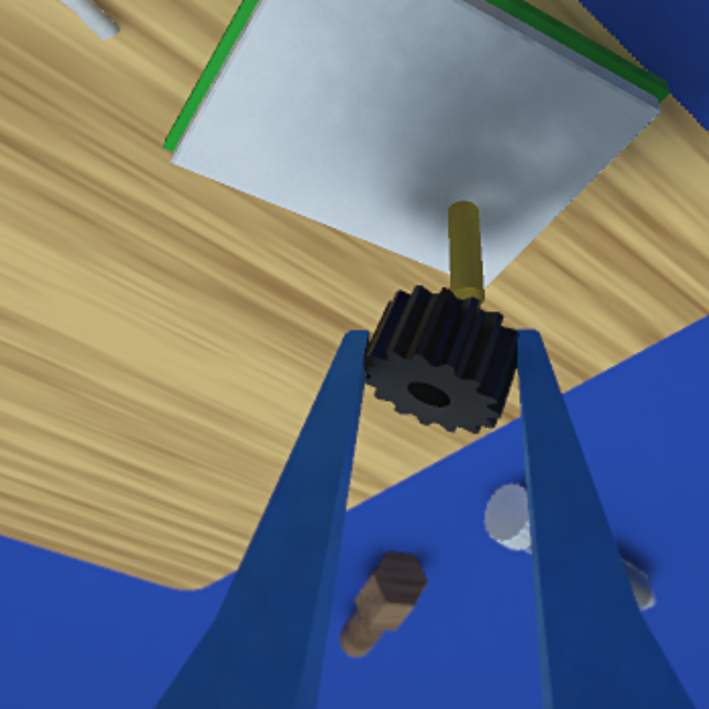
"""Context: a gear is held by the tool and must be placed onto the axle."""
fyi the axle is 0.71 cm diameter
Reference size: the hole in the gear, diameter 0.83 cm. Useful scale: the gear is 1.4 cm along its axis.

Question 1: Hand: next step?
Tilt the gear's rear end 21 deg right and 6 deg to the near side, pivoting on its leading end. Move the gear 0.3 cm right and 0.6 cm to the far side. Then slide it straight on.
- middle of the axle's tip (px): [467, 298]
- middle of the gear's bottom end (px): [454, 329]
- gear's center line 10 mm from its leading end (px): [436, 375]
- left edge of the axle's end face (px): [450, 299]
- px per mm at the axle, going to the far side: 3.1
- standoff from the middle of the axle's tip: 1.2 cm
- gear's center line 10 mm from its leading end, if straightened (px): [455, 374]
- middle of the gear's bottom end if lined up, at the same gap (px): [470, 348]
